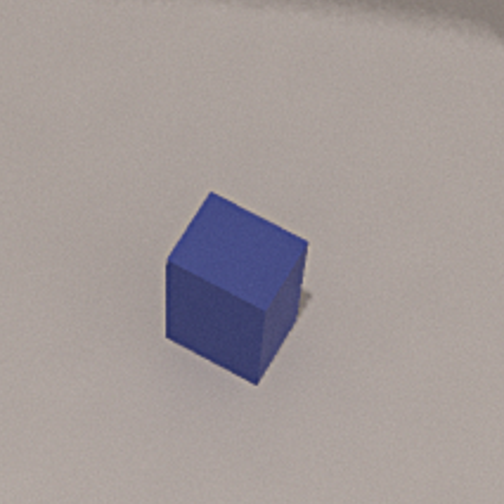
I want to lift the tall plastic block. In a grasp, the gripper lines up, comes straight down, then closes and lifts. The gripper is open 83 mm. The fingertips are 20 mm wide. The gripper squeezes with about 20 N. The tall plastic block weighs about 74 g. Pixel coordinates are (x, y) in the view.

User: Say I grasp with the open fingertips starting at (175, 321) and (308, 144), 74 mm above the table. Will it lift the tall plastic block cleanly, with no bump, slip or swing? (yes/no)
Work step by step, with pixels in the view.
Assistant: Way in: clear.
Between the pads: nothing. They close 7 mm short of it.
Answer: no
